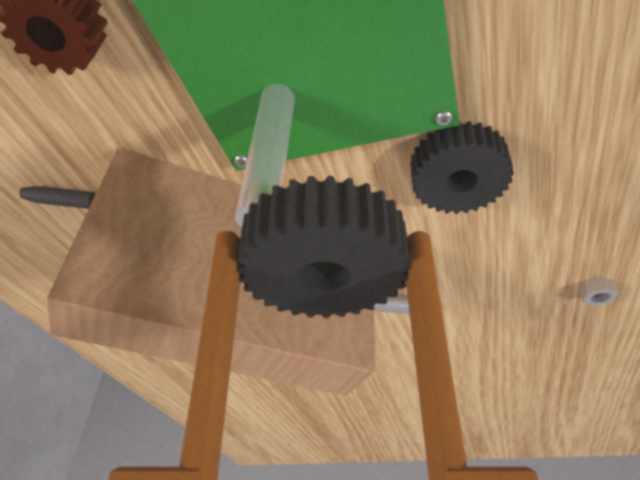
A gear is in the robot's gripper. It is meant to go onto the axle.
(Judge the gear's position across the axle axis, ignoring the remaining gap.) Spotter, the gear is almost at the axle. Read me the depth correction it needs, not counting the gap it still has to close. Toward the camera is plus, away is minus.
-19.0 mm
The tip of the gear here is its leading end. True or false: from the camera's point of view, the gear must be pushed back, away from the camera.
True
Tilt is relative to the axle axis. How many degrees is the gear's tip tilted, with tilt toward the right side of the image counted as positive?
-3°
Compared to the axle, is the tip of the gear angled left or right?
Left.
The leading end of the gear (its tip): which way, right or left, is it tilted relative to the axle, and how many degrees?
Left, 3°
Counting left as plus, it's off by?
-18.9 mm
